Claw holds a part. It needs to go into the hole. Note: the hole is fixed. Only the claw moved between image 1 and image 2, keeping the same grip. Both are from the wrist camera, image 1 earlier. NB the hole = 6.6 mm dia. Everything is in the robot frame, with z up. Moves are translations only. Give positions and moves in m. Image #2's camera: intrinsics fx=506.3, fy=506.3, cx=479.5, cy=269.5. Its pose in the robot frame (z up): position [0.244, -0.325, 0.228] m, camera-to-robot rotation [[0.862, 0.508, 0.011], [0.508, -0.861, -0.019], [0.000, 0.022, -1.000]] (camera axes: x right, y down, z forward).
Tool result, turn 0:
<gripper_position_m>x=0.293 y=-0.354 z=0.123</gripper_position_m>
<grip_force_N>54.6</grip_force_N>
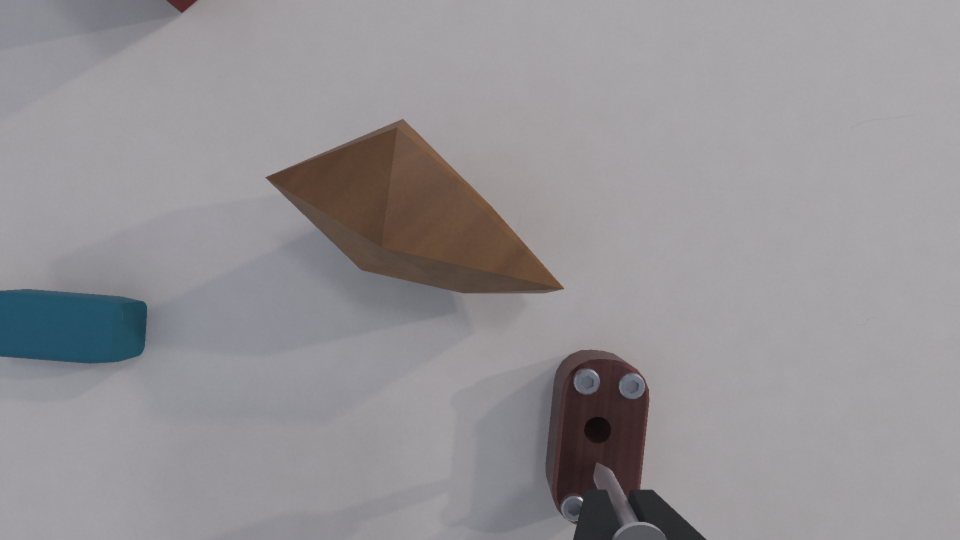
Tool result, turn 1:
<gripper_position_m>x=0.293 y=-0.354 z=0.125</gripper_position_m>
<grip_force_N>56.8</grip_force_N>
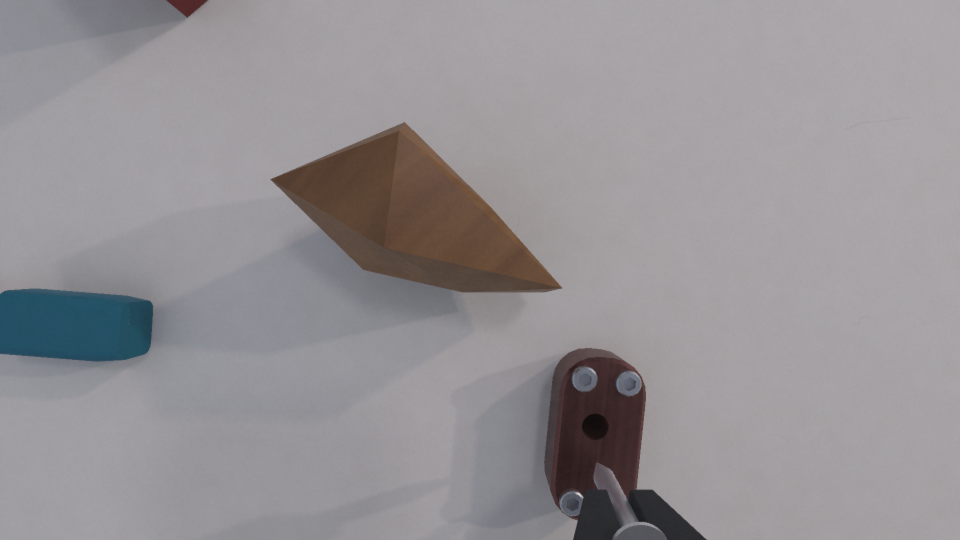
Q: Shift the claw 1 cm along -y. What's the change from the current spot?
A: x=0.000 y=-0.010 z=0.000
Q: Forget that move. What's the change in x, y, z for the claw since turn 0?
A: x=0.000 y=0.000 z=0.002
